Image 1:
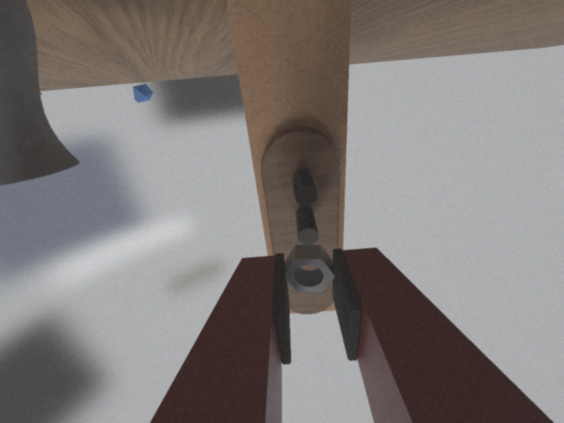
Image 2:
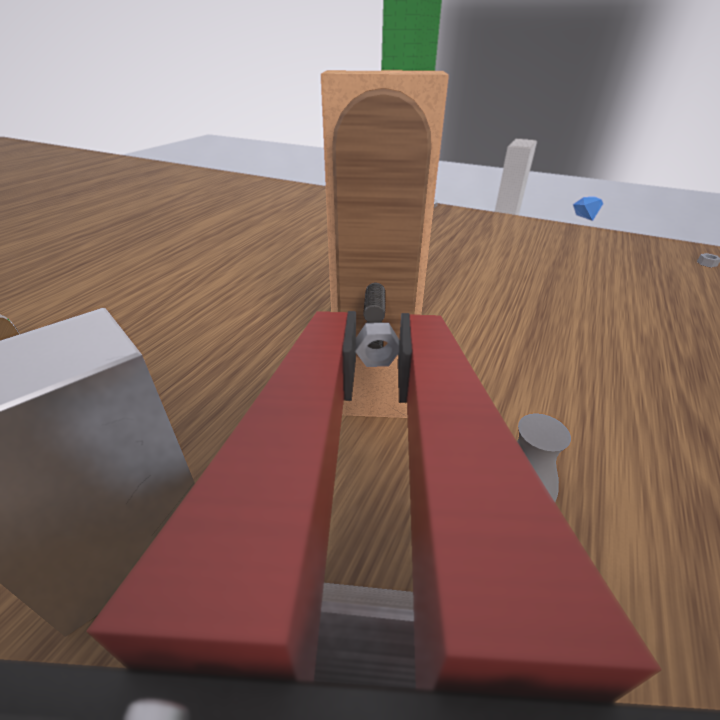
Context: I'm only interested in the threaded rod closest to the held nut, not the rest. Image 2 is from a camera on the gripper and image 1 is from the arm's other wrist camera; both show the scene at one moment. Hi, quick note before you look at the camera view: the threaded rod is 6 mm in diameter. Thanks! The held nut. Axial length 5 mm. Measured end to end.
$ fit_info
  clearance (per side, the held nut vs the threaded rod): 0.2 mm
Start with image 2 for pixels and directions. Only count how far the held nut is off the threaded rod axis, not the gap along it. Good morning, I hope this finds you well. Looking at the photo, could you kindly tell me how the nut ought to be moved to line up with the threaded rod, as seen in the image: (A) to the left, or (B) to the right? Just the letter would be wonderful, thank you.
A
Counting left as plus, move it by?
0.9 mm
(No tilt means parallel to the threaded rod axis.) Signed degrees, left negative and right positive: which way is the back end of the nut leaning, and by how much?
+6°
